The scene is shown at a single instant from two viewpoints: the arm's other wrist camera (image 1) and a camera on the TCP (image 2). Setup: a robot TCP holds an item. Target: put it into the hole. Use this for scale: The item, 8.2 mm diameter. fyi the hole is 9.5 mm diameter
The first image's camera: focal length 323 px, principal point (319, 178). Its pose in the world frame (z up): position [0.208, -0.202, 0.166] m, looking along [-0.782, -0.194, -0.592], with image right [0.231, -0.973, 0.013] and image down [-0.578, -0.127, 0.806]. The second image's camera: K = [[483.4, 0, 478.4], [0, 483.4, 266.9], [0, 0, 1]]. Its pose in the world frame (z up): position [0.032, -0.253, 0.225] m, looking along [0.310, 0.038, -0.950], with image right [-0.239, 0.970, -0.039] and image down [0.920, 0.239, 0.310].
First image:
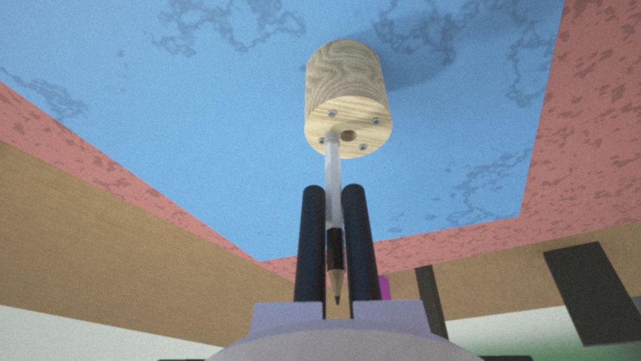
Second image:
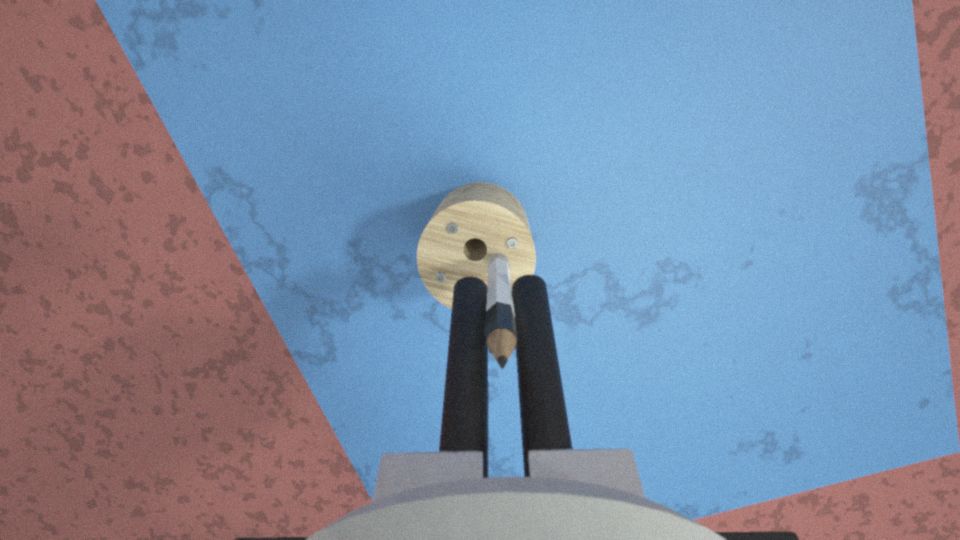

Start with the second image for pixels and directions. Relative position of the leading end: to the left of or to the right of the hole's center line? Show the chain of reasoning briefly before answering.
Leading end at (498, 262), hole at (475, 249)
Gap along the axis ≈ 2.9 mm
Pushed straight in, it lands at (498, 260)
Its miss has a component of 24.4 px to the right
Scale that way ≈ 2.53 px/mm
Offset = 24.4 / 2.53 = 9.6 mm
Final answer: Right
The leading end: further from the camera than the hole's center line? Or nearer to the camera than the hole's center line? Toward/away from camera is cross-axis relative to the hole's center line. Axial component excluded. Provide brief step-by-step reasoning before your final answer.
The second image: leading end at (498, 262), hole at (475, 249)
The first image: leading end at (331, 134), hole at (348, 136)
Let g be the gap along the axis, d the offset away from the second image's camera, and s the offset to the right in the second image
s ≈ 9.6 mm
In the second image it looks 3.3 mm out along the axis: 0.28 g + 0.96 d - 0.09 s = 3.3
In the first image it looks -1.5 mm out along the axis: 0.73 g - 0.68 d - 0.13 s = -1.5
Solving: g = 2.9 mm, d = 3.5 mm
Final answer: Further
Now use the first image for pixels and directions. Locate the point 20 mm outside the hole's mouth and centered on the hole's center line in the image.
(350, 164)
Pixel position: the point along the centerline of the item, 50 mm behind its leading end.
(334, 218)
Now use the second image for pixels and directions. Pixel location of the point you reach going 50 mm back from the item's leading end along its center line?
(500, 307)
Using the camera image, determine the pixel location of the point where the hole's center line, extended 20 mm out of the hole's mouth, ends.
(472, 265)
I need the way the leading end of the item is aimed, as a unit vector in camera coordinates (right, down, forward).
[0.03, -0.27, 0.96]
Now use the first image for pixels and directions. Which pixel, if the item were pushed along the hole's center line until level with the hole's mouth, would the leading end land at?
(331, 130)
